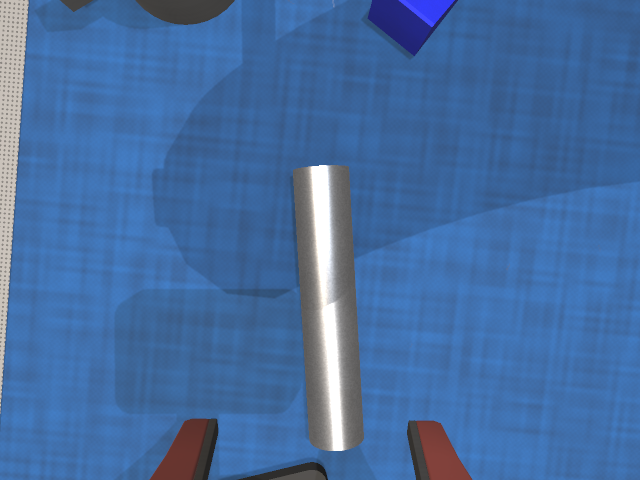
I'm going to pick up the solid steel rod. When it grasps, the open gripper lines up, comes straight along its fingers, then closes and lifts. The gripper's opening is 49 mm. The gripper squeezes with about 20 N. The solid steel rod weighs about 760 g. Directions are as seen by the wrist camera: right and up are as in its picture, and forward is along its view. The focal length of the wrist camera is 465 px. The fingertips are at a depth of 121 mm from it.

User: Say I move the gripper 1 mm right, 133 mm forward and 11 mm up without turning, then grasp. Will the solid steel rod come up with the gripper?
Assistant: Yes.

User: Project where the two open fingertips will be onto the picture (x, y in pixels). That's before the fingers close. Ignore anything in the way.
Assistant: (272, 307) and (362, 308)

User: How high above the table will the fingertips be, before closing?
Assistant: 8 mm

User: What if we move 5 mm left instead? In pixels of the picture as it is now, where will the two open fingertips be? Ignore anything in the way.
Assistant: (198, 424) and (387, 425)

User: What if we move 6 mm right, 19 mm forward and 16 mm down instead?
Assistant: (252, 451) and (415, 452)
